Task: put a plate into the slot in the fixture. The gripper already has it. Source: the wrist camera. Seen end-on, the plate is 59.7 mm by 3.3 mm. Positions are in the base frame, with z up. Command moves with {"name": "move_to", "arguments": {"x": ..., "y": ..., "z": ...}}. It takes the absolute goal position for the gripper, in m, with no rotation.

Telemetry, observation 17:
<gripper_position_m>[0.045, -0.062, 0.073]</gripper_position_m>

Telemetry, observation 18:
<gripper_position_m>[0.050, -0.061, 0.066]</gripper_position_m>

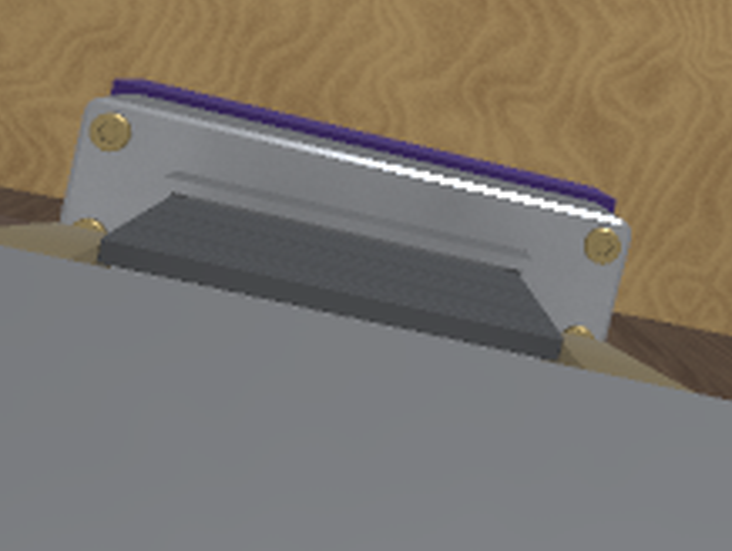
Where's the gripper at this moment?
[0.050, -0.061, 0.066]
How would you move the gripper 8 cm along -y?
{"name": "move_to", "arguments": {"x": 0.050, "y": -0.141, "z": 0.066}}
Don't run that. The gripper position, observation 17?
[0.045, -0.062, 0.073]
